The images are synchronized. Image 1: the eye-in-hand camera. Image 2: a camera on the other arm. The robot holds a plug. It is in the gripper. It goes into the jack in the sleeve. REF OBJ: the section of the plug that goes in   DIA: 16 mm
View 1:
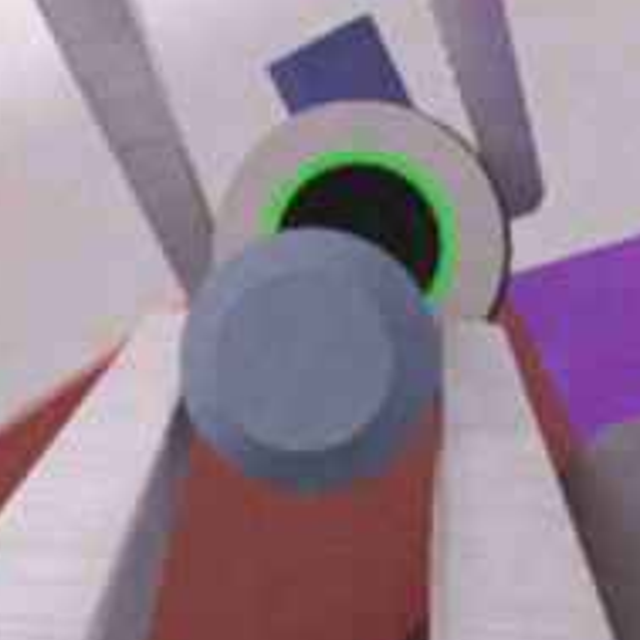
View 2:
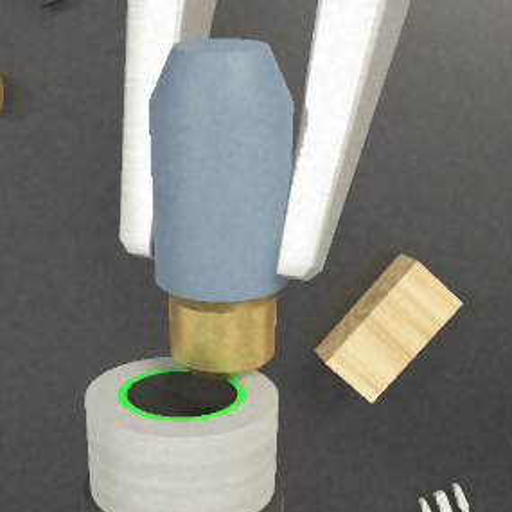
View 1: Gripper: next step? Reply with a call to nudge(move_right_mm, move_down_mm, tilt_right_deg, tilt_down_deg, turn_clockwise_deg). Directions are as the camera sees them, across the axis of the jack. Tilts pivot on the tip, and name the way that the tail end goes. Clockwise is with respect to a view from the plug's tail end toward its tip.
nudge(2.2, -10.7, 0, 2, 0)
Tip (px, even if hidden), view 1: (335, 357)
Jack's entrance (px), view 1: (358, 245)
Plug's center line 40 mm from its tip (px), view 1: (307, 359)
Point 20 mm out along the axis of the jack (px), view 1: (348, 242)
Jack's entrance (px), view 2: (182, 393)
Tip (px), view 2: (222, 364)
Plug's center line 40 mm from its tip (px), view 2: (220, 91)
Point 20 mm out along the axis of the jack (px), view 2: (181, 259)
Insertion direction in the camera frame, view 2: [-0.02, 0.89, 0.46]
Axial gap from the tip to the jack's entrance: 0.8 mm
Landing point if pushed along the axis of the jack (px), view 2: (222, 368)
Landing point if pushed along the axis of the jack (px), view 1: (335, 356)
